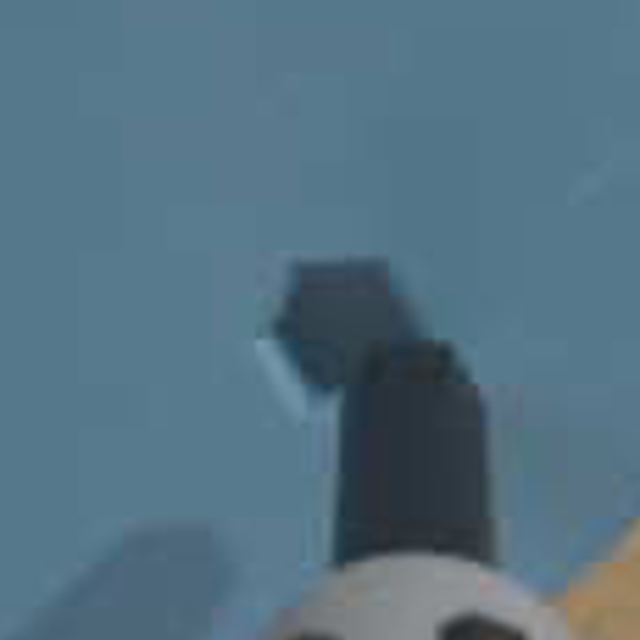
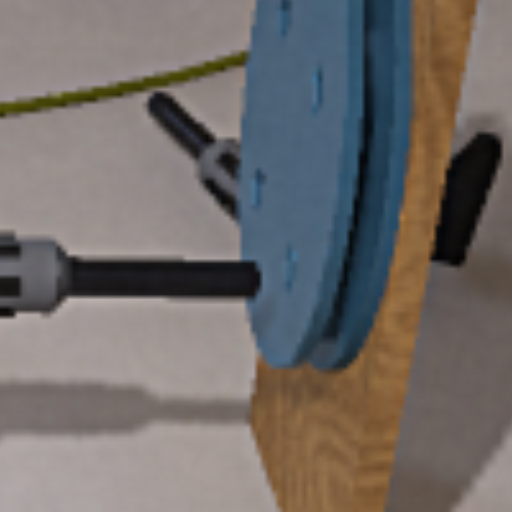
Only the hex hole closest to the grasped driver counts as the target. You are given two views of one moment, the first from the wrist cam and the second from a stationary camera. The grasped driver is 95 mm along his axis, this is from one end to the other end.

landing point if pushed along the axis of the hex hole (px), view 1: (417,360)
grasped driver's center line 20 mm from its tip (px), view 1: (414,541)
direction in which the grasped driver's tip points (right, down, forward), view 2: [1.00, 0.01, 0.08]
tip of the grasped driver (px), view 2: (256,280)
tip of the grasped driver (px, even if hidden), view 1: (413,401)
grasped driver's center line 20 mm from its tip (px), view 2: (154,278)
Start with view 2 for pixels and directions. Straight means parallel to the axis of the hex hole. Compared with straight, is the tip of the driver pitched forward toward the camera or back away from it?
The tip is pitched back away from the camera.
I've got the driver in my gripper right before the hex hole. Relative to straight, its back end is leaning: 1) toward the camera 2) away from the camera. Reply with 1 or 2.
1
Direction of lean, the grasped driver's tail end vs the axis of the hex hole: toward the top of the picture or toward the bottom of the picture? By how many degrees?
0.7° down
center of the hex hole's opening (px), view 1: (343,343)
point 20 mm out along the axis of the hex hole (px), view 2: (187,265)
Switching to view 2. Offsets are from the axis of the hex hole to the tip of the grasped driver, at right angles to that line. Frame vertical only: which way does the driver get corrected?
Toward the top
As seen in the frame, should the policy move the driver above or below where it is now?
Above
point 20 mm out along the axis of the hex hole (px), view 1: (320,472)
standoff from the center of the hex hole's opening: 6.9 mm
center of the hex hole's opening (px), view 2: (288,269)
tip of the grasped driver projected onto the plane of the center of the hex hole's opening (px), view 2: (291,282)
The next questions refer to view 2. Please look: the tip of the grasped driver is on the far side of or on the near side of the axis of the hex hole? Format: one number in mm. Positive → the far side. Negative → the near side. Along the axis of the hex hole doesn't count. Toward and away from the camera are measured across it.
-3.2
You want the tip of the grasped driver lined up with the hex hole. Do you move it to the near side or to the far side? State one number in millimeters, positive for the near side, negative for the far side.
-3.2
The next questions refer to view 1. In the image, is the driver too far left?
No
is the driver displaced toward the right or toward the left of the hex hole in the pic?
toward the right
